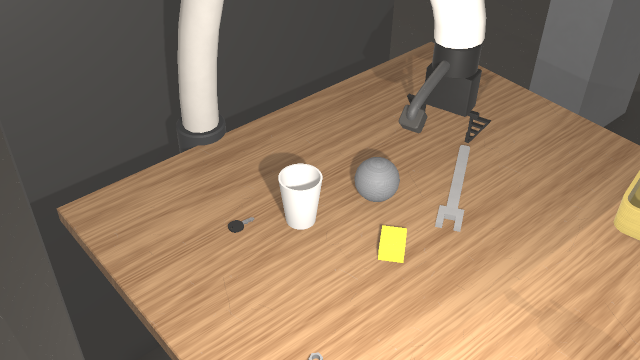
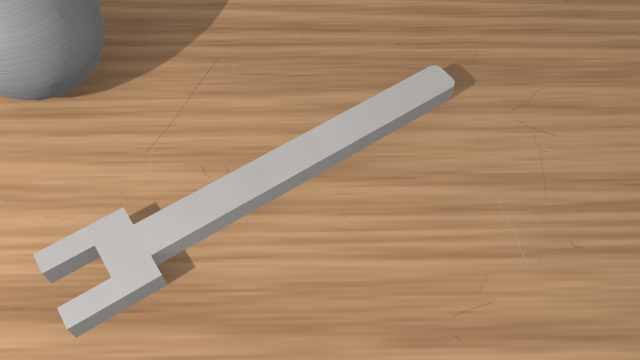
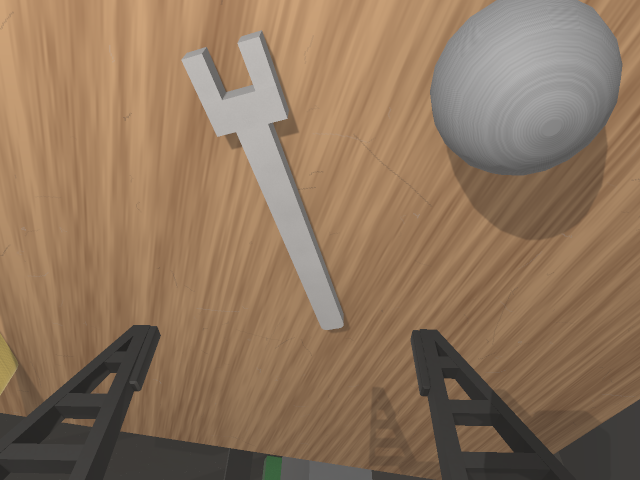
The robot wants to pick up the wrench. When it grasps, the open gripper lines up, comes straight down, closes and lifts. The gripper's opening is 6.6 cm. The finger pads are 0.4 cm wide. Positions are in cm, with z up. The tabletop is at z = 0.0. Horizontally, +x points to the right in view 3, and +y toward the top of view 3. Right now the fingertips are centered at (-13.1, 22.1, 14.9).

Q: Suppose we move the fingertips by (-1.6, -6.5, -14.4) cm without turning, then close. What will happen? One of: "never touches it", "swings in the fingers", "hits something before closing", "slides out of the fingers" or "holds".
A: holds
